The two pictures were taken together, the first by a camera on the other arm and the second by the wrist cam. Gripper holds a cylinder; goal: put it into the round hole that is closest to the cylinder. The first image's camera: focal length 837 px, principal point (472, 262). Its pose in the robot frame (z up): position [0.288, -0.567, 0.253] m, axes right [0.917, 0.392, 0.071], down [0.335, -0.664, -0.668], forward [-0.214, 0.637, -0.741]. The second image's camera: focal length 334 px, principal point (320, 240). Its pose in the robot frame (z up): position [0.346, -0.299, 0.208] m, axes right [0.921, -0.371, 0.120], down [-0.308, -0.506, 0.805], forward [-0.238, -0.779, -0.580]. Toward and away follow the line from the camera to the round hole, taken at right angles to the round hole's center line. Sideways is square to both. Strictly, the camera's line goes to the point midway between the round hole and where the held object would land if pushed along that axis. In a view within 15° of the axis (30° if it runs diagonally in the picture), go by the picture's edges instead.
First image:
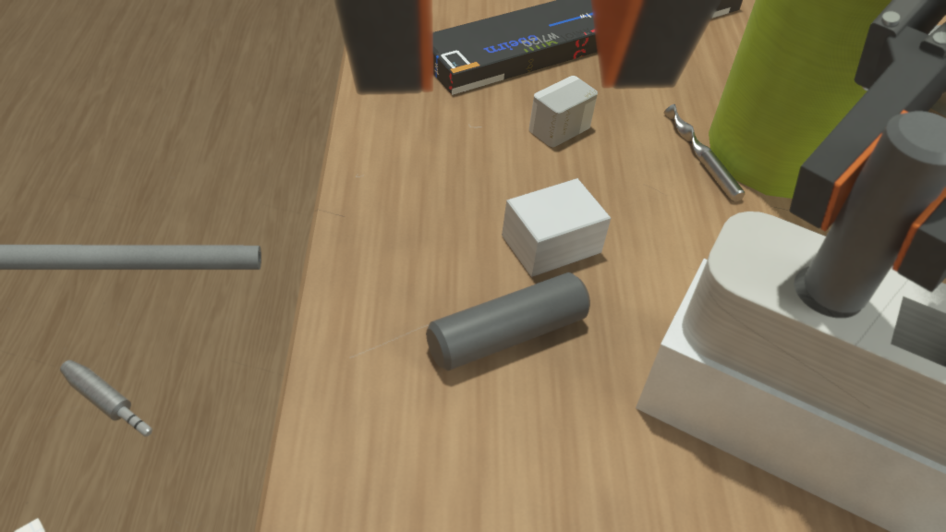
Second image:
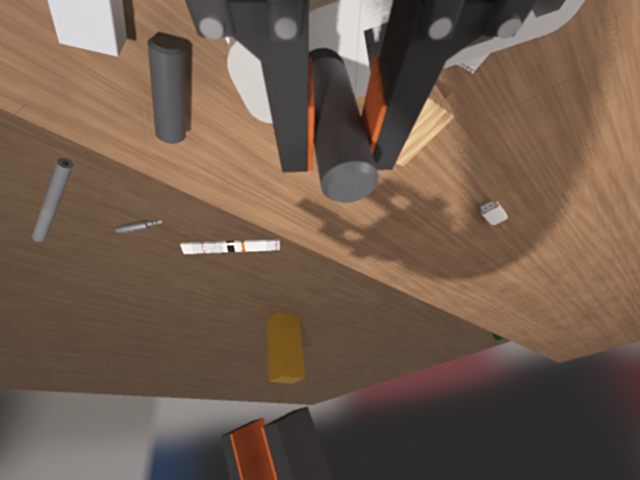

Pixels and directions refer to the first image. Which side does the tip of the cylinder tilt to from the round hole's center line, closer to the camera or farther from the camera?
farther
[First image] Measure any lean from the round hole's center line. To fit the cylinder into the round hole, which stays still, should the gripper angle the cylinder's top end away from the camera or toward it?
Angle the top end 3 degrees away from the camera.
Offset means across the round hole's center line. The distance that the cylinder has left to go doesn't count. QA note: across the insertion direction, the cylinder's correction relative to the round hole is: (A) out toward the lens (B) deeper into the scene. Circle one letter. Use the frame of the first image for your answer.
B
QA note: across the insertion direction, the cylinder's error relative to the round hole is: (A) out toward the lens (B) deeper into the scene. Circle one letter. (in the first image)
A
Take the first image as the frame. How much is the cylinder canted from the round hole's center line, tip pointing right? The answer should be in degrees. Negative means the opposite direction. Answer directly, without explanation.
0
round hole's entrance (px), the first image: (828, 291)
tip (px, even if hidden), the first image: (834, 291)
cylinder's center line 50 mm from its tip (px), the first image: (909, 167)
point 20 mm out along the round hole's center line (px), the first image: (856, 245)
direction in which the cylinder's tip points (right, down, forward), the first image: [-0.04, 0.64, 0.77]
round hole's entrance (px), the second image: (321, 73)
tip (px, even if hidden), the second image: (325, 77)
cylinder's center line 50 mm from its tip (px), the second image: (344, 161)
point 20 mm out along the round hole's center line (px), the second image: (327, 100)
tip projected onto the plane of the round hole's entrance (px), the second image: (324, 75)
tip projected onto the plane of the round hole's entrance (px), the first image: (831, 295)
